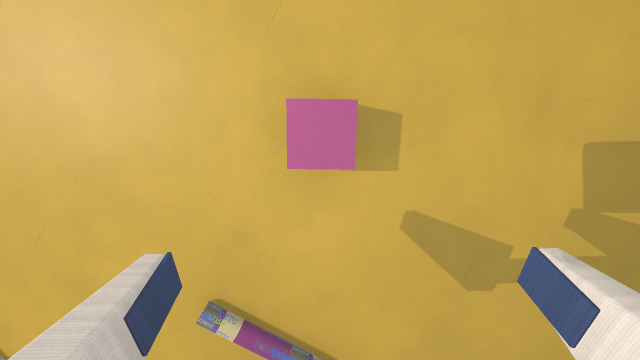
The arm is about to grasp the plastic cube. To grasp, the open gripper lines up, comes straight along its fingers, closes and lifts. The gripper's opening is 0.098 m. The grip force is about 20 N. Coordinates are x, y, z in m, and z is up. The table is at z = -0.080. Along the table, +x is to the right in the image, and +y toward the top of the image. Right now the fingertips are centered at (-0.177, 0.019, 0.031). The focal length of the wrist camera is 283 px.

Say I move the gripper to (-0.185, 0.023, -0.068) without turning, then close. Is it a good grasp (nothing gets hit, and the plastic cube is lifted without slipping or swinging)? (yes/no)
no

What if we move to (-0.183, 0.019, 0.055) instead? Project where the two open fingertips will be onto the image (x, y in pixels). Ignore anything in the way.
(86, 335) and (579, 326)

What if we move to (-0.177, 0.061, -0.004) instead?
(209, 115) and (474, 113)

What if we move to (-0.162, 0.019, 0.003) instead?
(253, 229) and (510, 226)

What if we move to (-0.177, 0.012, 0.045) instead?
(150, 328) and (563, 320)

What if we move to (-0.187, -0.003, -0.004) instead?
(200, 271) and (433, 267)

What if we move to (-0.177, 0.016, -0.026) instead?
(234, 211) and (438, 209)
